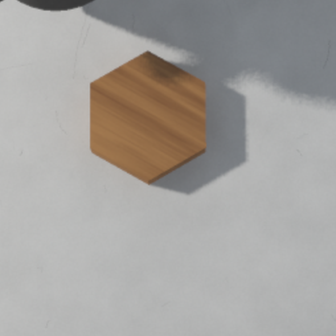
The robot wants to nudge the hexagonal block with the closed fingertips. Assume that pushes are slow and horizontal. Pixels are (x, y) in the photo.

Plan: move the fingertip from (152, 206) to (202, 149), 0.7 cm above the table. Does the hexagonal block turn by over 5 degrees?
Yes.
